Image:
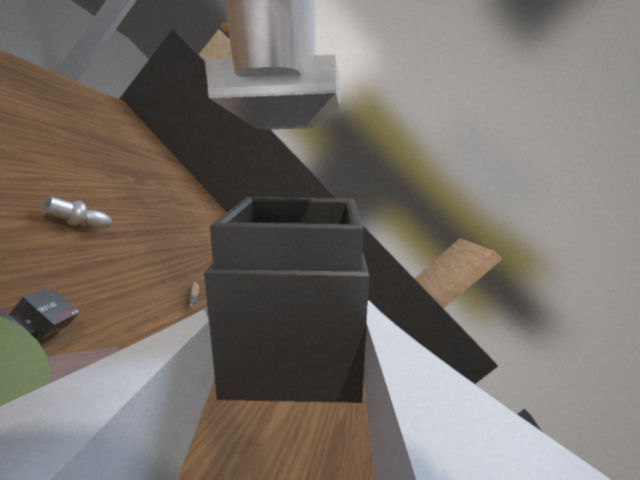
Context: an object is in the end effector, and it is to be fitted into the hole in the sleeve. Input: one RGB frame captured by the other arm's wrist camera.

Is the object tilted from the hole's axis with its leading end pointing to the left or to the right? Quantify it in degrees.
2.2° right
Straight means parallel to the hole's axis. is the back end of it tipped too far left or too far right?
left
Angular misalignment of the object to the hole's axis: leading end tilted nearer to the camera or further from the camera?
nearer
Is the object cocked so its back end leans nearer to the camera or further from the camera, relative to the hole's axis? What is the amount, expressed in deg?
2.3° further
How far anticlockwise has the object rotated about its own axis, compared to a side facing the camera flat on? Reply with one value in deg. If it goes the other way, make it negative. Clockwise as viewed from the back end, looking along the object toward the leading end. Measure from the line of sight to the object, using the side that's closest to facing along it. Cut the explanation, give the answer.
-10.6
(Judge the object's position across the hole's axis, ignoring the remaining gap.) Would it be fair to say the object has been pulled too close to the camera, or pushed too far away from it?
pulled
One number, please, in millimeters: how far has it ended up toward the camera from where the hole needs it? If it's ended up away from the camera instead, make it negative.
+2.0 mm
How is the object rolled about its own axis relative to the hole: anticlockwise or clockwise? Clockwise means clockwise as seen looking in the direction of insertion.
clockwise
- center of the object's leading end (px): [285, 127]
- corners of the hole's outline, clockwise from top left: [224, 221], [252, 198], [346, 199], [351, 223]
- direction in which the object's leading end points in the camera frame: [0.03, 0.96, 0.26]
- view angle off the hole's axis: 77.8°
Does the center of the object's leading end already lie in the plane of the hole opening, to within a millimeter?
no
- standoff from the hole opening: 18.9 mm
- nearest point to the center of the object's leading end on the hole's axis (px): [293, 127]
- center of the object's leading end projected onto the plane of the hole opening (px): [287, 210]
